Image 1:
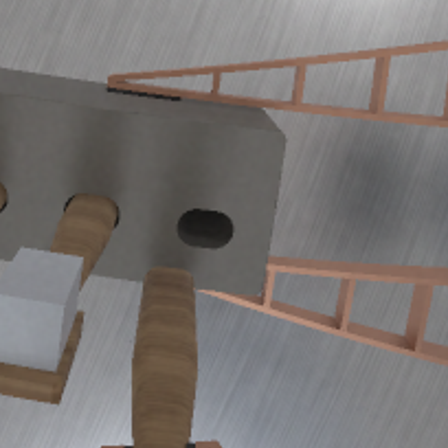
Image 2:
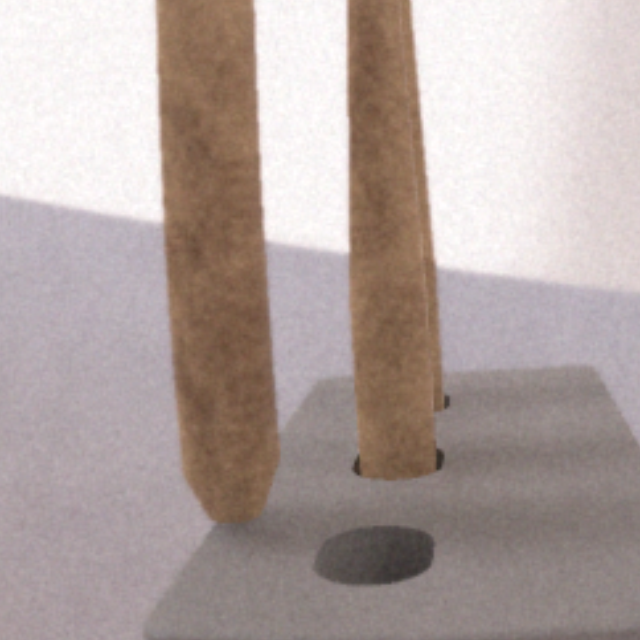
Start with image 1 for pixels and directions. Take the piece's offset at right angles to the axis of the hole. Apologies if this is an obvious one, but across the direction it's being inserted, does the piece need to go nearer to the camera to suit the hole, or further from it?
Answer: nearer

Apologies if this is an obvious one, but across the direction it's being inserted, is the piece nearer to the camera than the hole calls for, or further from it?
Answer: further

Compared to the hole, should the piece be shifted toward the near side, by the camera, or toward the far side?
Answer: Toward the near side, 10.8 mm.

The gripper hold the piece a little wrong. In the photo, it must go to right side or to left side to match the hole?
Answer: Right side
